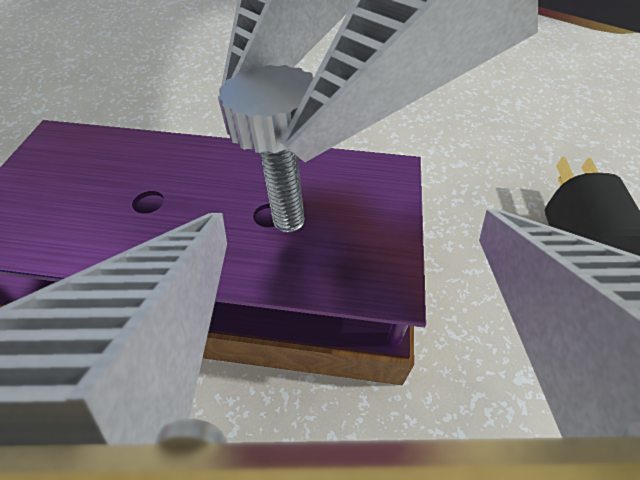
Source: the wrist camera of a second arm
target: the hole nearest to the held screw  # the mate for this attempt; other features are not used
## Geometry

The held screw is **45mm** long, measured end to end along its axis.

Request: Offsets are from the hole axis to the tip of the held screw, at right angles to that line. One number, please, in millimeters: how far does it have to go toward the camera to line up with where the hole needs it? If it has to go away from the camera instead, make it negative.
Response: -11.6 mm

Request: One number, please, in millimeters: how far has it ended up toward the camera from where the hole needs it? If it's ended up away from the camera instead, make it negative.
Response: +11.6 mm

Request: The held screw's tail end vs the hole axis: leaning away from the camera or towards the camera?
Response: Away

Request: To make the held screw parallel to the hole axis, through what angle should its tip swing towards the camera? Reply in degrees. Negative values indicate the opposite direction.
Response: -4

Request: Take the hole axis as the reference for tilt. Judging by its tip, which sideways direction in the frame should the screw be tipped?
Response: Left

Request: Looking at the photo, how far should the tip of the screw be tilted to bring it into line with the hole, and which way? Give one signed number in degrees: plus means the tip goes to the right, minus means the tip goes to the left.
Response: -3°

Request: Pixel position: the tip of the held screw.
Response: (289, 221)

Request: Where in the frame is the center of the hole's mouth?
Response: (269, 215)

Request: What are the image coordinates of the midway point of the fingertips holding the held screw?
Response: (259, 129)

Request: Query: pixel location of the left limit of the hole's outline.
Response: (253, 216)

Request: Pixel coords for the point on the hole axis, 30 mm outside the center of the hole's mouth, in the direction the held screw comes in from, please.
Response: (260, 147)

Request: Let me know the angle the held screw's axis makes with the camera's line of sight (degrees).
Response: 44

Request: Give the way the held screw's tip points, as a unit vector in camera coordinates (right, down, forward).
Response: [0.05, 0.66, 0.75]

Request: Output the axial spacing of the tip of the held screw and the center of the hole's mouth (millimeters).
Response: 9.3

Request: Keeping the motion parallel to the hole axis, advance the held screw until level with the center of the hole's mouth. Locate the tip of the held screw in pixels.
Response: (290, 239)
